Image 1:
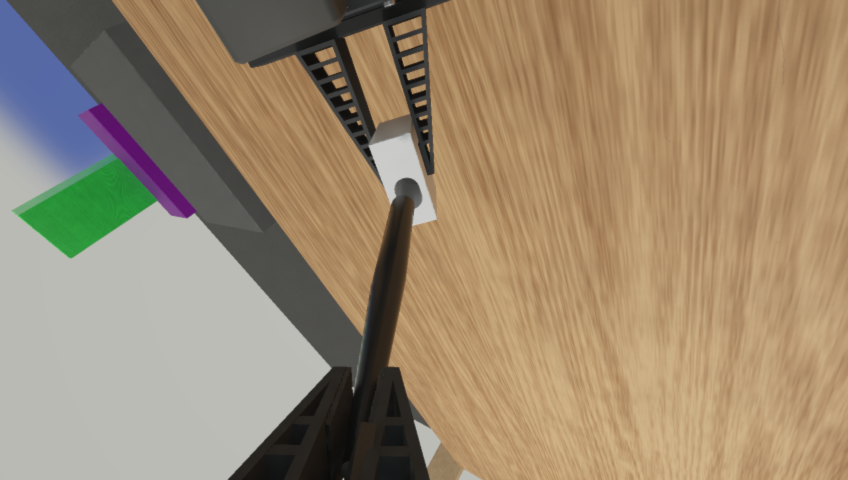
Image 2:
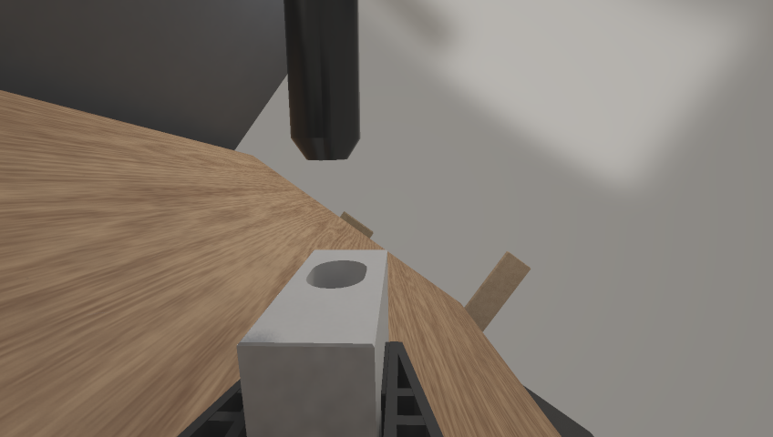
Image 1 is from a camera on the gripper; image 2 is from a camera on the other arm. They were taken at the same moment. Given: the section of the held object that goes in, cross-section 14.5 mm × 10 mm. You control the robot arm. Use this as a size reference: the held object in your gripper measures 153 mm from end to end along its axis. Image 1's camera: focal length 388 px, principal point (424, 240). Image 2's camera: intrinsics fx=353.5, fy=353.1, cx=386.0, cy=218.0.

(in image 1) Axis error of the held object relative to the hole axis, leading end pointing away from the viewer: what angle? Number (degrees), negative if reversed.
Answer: -0.4

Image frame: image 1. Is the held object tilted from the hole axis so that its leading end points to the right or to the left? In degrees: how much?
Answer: right, 0.9 degrees

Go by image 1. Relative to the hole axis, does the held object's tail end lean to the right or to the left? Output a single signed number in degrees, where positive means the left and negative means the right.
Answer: 0.9

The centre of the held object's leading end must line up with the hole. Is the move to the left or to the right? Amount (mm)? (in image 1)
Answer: right, 2.0 mm

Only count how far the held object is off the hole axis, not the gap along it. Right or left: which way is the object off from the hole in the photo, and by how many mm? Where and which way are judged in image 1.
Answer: Left, 2.0 mm

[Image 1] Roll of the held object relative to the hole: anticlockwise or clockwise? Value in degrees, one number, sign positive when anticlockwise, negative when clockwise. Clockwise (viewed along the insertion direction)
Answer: -31.5

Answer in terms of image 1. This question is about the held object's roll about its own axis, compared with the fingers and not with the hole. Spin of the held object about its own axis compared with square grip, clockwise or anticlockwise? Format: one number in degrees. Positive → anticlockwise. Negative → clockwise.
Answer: -15.5

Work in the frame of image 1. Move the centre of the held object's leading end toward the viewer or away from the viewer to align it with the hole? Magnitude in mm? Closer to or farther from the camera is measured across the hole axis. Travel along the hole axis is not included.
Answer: away, 4.3 mm
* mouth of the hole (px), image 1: (408, 193)
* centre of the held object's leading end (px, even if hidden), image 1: (402, 206)
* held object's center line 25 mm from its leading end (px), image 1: (397, 234)
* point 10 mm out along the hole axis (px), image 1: (407, 202)
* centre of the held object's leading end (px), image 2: (327, 159)
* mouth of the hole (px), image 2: (337, 272)
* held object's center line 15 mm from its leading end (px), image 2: (324, 77)
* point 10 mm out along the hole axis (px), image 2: (335, 229)
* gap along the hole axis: 25.3 mm
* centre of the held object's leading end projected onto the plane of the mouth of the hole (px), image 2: (333, 281)
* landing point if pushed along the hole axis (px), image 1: (405, 185)

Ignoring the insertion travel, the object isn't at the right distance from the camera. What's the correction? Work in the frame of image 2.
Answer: Move it farther from the camera.

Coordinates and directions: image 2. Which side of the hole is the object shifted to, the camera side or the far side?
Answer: The camera side, 4.6 mm.

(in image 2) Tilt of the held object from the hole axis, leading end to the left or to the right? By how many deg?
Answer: left, 1.0 degrees
